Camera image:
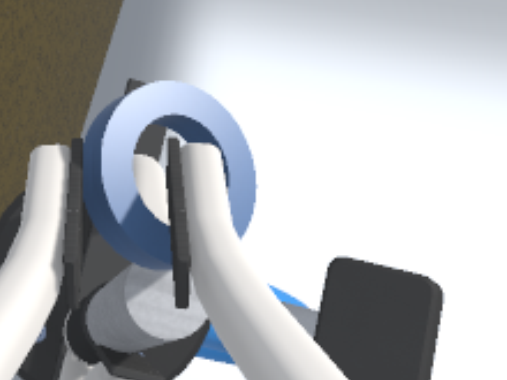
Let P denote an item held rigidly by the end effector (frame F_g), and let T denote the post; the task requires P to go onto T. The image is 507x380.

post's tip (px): (168, 292)
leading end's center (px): (157, 178)
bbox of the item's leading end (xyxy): [79, 92, 229, 270]
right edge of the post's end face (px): (212, 293)
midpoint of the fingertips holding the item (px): (125, 160)
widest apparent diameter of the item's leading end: 182 px
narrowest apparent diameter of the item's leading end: 147 px
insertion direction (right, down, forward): [-0.15, 0.38, 0.91]
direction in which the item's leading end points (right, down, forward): [-0.49, 0.30, 0.82]
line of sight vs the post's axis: 14°

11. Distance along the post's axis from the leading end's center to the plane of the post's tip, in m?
Unclear from nearly end-on: probably 0.0040 to 0.0190 m. A look from the side would help.
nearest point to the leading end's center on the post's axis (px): (180, 286)
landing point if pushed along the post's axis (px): (148, 189)

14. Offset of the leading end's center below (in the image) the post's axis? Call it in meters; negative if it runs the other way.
-0.0168

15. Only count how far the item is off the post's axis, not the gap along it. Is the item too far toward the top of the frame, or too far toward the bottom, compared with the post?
Too far toward the top

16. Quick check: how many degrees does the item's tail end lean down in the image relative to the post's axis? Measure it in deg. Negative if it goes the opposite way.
2

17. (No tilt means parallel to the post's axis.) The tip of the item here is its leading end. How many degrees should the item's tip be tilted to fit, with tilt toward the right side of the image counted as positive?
21°

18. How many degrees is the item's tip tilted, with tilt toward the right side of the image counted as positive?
-21°

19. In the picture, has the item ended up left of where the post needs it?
Yes

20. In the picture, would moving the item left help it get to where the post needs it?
No
